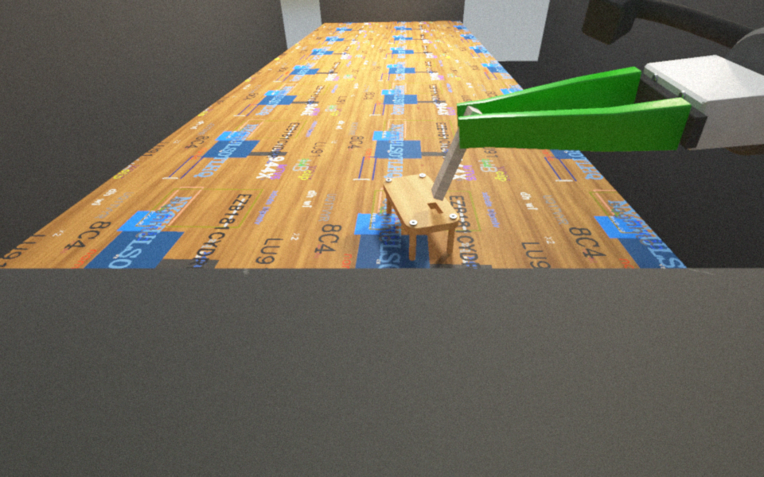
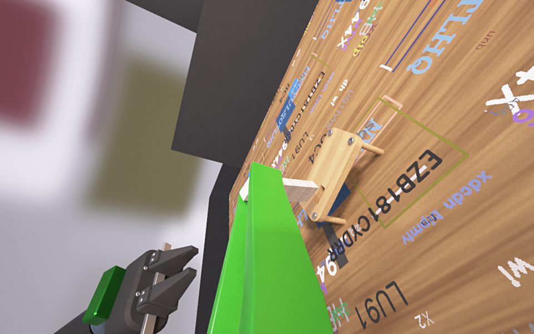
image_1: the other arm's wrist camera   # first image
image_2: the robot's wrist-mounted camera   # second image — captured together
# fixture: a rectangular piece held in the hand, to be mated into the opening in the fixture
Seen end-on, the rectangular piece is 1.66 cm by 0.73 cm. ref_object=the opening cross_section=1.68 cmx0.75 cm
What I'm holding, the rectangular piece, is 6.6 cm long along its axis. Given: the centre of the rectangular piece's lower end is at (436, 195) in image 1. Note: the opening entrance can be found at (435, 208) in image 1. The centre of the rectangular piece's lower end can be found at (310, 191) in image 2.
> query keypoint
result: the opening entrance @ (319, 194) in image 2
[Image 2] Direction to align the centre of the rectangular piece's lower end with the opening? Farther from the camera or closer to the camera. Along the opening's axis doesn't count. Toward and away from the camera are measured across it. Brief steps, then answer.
Image 2: leading end at (310, 191), opening at (319, 194)
Image 1: leading end at (436, 195), opening at (435, 208)
Let g be the gap along the axis, d the offset away from image 2's camera, and s the offset downward in image 2
s ≈ -0.8 mm
In image 2 it looks 7.6 mm out along the axis: 0.81 g + 0.58 d = 7.6
In image 1 it looks 9.7 mm out along the axis: 0.85 g - 0.35 d - 0.38 s = 9.7
Solving: g = 10.4 mm, d = -1.5 mm
Answer: Farther
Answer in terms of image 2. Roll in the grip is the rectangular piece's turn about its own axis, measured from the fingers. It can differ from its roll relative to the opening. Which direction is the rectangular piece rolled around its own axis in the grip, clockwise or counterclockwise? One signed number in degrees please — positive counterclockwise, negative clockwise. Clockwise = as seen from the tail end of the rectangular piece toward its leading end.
2
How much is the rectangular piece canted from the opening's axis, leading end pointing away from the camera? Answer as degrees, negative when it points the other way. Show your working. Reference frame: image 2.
If it were straight, the rectangular piece would be seen about 57° from end-on
It's seen about 37° from end-on
Its tail end leans 57 - 37 = 20° closer to the camera, so its leading end points farther from the camera
Answer: 20
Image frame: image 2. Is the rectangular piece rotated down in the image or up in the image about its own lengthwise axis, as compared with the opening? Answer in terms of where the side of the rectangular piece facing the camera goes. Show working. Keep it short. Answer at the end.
Across its leading end, its midline runs from (304, 198) to (316, 184)
Matched to the opening, that would run from (306, 200) to (314, 183)
So it's rolled about 16° down in the image
Answer: Down
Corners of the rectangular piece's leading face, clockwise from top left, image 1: (430, 189), (439, 192), (442, 201), (433, 198)
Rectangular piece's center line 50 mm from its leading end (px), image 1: (465, 132)
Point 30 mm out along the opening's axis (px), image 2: (289, 187)
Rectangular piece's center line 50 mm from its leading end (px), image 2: (265, 188)
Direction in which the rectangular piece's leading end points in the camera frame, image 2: [0.75, 0.11, 0.65]
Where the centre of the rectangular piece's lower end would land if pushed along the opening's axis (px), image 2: (320, 194)
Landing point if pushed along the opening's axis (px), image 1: (435, 207)
